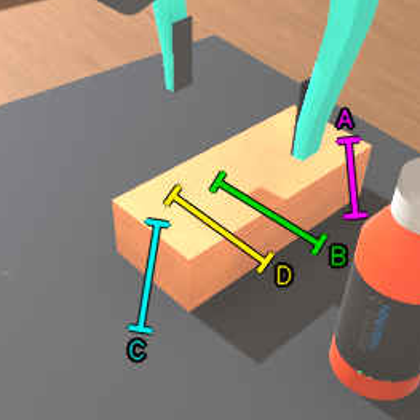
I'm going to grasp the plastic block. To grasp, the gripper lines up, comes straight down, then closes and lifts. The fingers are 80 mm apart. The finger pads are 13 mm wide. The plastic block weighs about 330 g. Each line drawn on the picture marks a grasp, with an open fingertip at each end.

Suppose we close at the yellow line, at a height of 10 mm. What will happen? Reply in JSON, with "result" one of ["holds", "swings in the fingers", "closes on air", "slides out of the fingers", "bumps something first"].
{"result": "holds"}
